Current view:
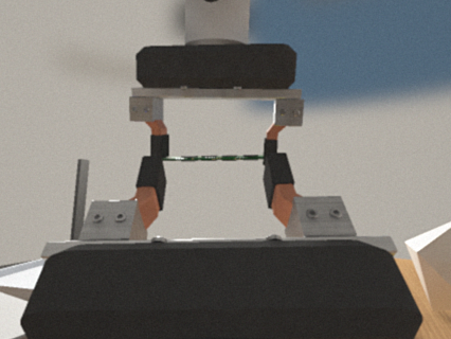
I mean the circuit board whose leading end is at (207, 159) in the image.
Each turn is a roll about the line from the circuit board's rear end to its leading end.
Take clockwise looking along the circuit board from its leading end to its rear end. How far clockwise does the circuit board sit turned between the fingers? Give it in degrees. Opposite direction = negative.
-4
